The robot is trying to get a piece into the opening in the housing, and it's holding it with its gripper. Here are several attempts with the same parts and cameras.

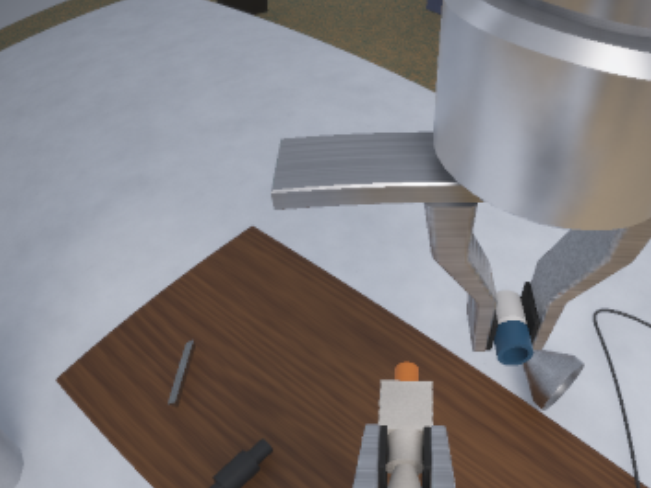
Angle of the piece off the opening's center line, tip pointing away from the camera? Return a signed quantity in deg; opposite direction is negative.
4
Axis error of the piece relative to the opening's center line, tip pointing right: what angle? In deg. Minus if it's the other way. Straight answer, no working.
4
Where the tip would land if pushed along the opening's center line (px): x=406, y=365

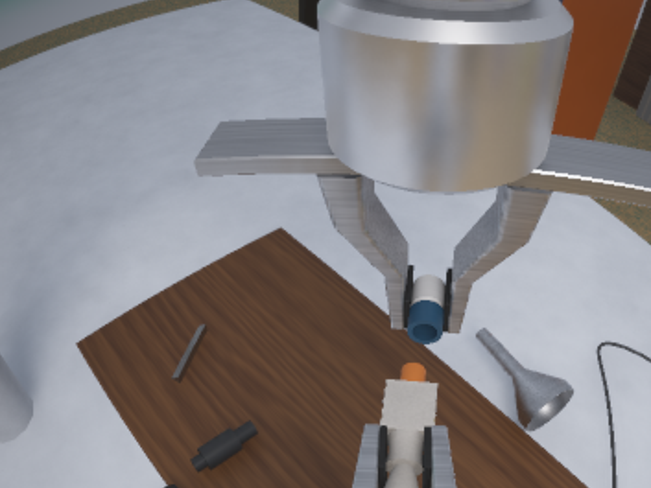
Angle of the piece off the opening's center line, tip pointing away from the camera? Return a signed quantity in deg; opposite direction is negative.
0
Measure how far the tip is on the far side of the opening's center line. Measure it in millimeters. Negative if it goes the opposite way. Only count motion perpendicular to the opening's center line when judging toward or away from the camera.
-1.2
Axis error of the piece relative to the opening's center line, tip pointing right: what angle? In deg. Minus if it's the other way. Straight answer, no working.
0
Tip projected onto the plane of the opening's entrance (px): x=417, y=329

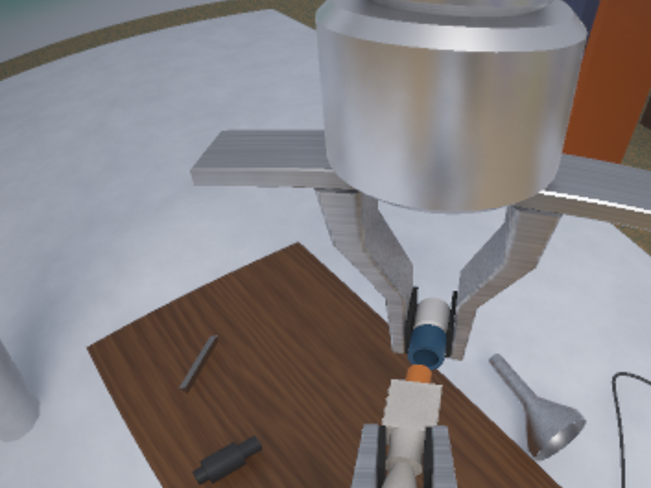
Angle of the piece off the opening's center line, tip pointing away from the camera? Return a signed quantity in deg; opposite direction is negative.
0
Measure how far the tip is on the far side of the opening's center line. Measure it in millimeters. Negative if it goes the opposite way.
0.4
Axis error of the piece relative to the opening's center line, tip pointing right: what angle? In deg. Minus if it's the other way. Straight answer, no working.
0
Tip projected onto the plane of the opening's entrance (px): x=421, y=358

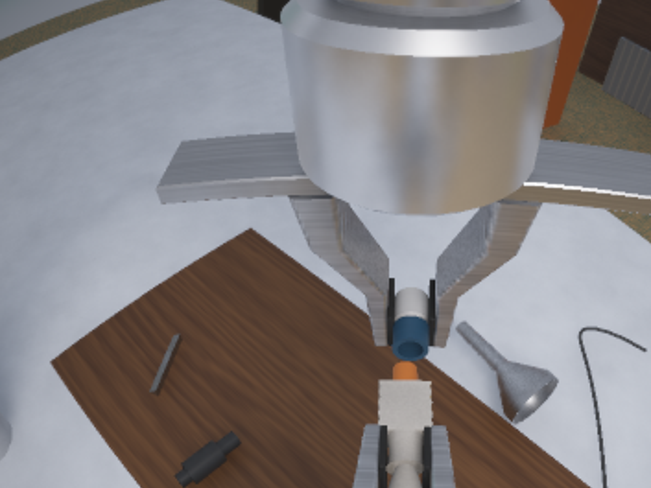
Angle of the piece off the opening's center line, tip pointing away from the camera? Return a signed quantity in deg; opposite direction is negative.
1
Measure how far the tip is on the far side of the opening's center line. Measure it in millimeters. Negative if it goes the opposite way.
-0.1
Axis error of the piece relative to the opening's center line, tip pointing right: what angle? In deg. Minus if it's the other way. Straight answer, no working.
-1
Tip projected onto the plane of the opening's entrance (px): x=405, y=349

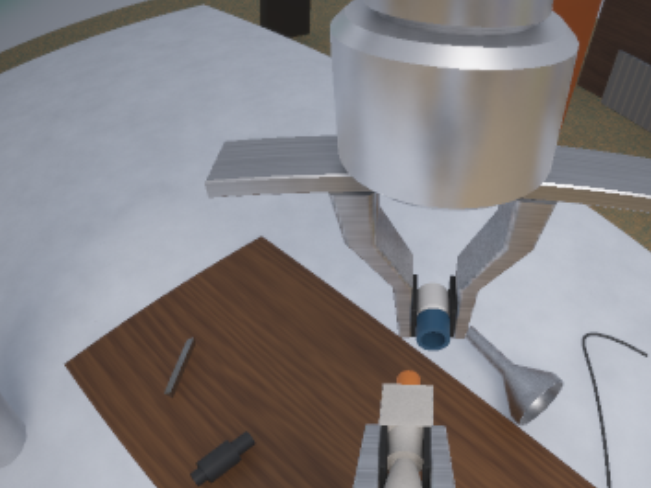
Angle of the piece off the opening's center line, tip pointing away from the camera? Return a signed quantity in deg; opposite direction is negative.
11
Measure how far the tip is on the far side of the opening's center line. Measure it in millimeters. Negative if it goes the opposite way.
-2.3
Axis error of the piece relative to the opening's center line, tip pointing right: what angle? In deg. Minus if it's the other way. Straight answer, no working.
1
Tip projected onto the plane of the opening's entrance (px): x=409, y=335

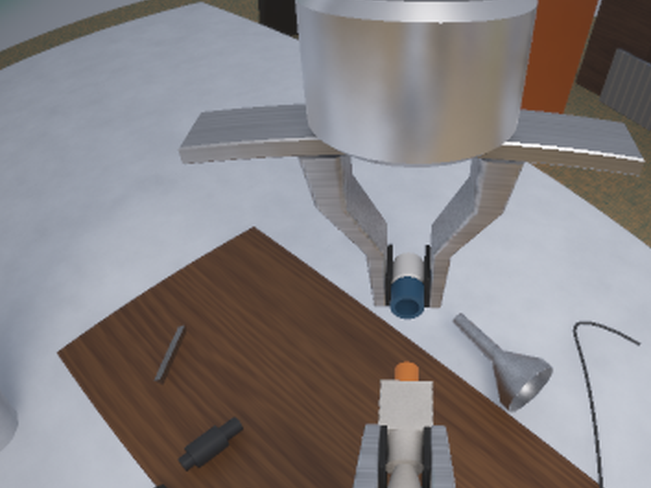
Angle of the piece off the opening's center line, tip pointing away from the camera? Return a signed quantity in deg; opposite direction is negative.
0
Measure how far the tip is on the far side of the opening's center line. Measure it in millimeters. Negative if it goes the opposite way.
0.0
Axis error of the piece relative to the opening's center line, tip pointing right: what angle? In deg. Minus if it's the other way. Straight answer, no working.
0
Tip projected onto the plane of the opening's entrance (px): x=408, y=307

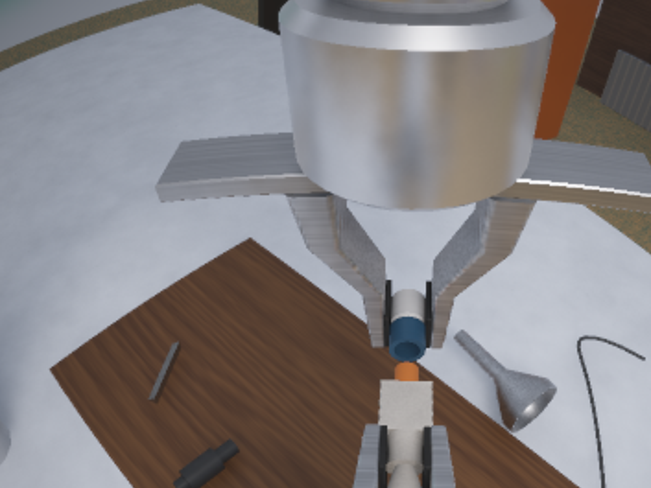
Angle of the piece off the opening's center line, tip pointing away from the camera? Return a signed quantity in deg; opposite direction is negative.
0
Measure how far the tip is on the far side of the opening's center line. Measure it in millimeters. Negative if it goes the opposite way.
0.0
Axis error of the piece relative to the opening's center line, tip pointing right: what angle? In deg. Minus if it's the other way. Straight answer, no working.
0
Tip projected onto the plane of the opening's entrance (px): x=407, y=350

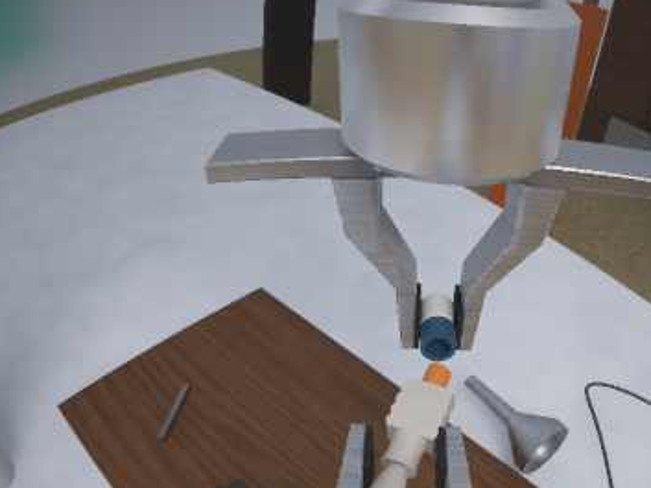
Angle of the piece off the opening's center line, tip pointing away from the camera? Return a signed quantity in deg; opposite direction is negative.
-12
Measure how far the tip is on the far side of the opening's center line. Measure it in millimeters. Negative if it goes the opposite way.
-1.6
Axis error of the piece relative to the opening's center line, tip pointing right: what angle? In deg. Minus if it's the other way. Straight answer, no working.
22
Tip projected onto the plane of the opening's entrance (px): x=438, y=344
